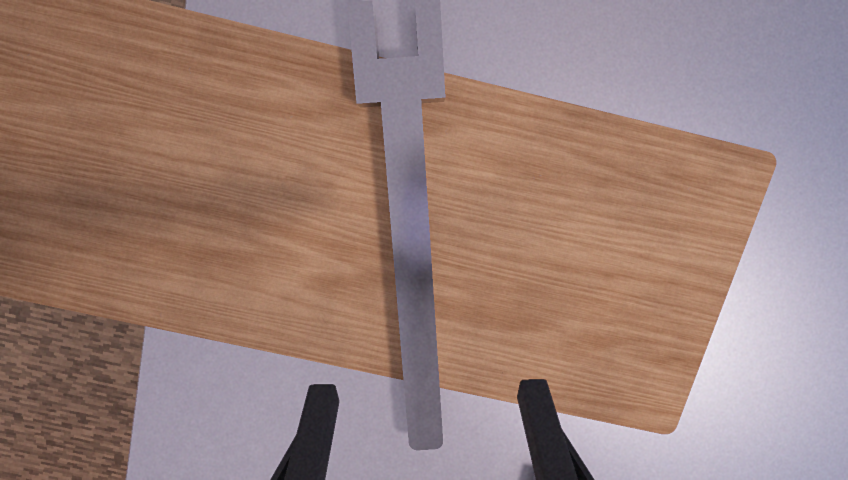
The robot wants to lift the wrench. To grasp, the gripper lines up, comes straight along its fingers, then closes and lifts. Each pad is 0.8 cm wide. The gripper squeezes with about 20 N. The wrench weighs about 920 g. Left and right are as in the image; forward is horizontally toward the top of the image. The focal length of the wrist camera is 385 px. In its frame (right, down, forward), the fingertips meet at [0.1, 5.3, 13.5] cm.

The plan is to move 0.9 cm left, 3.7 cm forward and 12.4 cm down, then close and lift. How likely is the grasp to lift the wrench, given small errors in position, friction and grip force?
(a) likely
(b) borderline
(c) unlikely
b

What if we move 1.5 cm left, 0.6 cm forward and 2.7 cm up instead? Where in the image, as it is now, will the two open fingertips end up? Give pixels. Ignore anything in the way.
[262, 427] and [487, 422]

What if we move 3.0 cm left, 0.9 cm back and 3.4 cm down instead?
[288, 368] and [431, 365]
